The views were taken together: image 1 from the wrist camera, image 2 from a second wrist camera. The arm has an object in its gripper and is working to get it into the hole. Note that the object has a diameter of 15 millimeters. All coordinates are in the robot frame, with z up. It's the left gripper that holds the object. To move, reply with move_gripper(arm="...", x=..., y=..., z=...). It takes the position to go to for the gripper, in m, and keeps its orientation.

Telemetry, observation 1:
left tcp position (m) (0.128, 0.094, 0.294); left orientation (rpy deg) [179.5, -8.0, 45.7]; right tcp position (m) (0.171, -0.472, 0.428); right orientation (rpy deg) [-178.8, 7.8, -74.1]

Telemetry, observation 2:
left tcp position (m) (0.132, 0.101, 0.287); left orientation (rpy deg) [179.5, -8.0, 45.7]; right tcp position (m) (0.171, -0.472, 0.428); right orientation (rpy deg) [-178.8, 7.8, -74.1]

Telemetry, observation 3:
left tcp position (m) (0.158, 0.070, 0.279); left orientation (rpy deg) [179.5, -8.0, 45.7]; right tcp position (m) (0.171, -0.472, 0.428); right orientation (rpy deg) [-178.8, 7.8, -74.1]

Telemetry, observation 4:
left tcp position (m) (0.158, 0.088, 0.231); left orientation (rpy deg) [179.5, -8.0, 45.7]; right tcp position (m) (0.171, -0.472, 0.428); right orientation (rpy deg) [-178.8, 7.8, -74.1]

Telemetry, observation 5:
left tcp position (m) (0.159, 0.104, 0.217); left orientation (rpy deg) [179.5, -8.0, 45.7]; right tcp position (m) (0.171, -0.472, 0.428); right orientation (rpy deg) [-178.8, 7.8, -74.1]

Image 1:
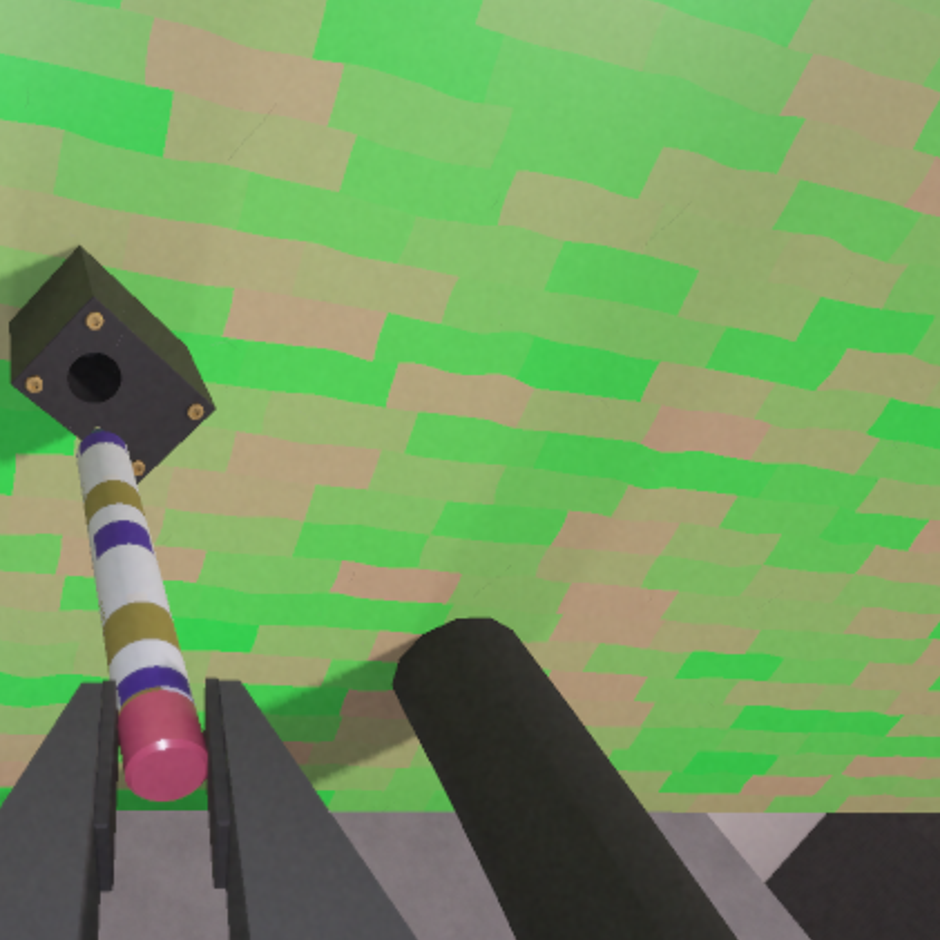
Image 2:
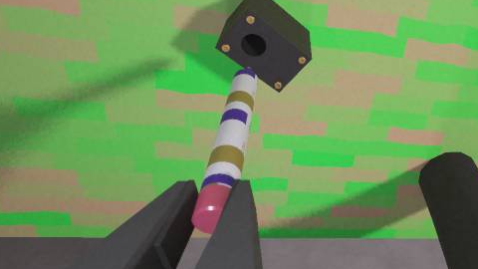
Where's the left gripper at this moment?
(0.159, 0.104, 0.217)

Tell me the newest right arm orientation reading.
[-178.8, 7.8, -74.1]

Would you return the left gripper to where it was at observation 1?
move_gripper(arm="left", x=0.128, y=0.094, z=0.294)
